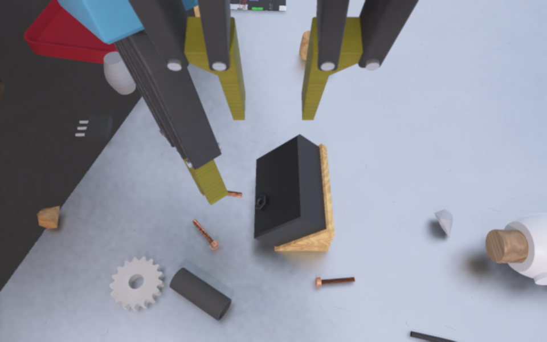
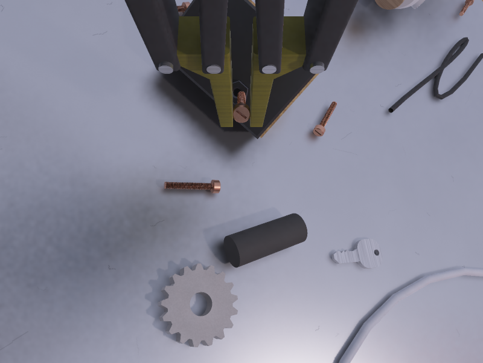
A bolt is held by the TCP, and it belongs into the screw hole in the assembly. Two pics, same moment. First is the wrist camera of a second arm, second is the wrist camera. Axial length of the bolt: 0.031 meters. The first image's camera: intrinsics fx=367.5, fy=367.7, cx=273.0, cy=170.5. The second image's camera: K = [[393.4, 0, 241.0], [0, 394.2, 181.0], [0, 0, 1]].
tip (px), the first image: (240, 194)
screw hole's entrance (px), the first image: (259, 201)
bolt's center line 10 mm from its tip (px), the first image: (229, 193)
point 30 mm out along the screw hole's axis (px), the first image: (230, 188)
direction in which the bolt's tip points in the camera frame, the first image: [0.74, 0.15, 0.66]
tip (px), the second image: (241, 95)
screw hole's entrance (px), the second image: (236, 92)
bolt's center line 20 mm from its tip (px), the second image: (241, 106)
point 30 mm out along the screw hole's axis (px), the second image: (228, 95)
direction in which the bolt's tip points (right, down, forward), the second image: [0.00, -0.46, 0.89]
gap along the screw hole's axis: 22.3 mm
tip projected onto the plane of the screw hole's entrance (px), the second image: (246, 92)
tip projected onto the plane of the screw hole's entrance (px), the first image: (262, 204)
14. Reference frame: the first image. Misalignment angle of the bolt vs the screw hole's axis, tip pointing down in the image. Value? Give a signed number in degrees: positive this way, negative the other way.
-13
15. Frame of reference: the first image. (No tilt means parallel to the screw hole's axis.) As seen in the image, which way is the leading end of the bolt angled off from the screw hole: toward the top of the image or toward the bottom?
top
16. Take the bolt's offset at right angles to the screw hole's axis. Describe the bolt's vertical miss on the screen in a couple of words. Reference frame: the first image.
Too far down
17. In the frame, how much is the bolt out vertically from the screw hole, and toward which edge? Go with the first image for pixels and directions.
1.2 mm, toward the bottom edge
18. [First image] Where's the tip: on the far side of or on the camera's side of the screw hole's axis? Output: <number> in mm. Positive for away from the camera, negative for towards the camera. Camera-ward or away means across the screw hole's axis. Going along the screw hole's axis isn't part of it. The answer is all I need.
-5.2
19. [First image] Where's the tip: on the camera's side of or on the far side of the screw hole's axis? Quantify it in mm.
camera's side, 5.2 mm
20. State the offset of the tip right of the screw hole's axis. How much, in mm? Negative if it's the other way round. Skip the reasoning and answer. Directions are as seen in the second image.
5.3
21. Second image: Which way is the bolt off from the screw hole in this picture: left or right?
right
